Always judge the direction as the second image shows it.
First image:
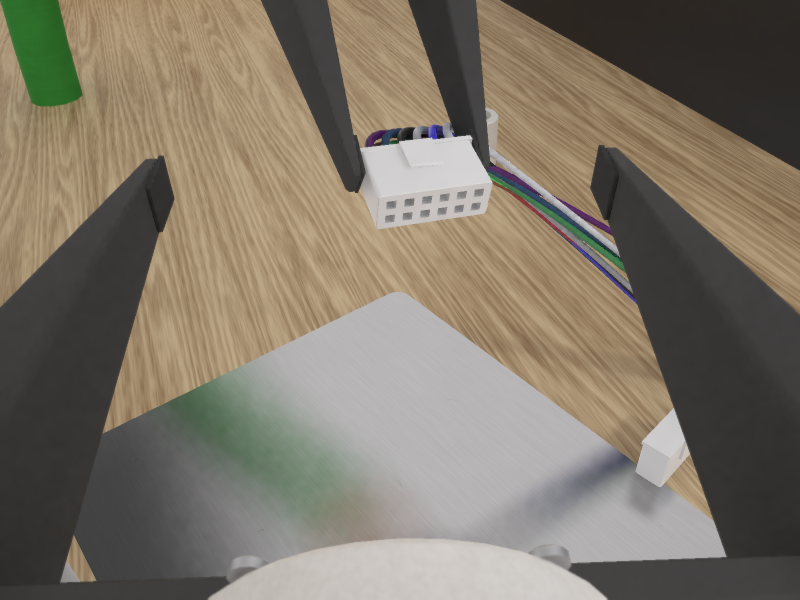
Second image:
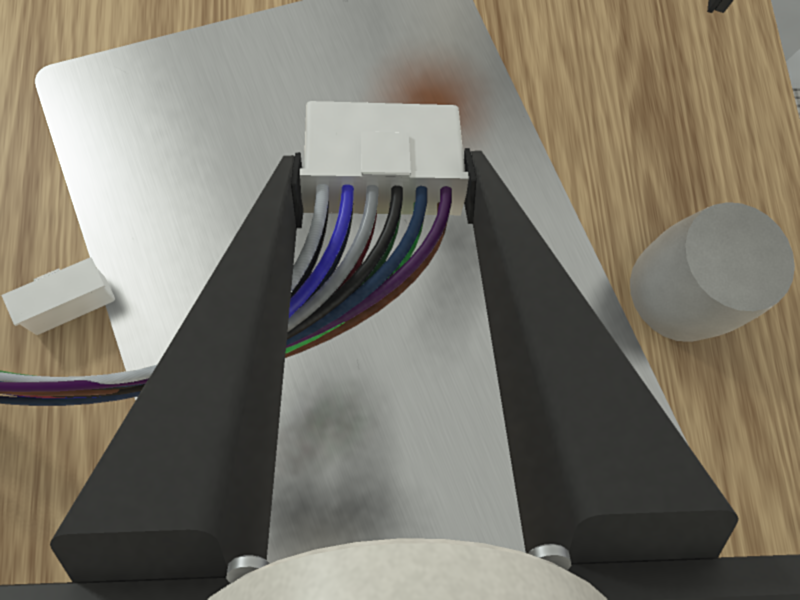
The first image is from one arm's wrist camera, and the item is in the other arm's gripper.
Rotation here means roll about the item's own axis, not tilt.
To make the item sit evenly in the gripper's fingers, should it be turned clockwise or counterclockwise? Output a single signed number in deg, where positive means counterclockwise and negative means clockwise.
4.1
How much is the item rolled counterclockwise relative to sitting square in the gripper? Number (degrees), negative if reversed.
-4.1
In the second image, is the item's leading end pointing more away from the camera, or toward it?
Away
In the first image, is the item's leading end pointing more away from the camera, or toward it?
Toward
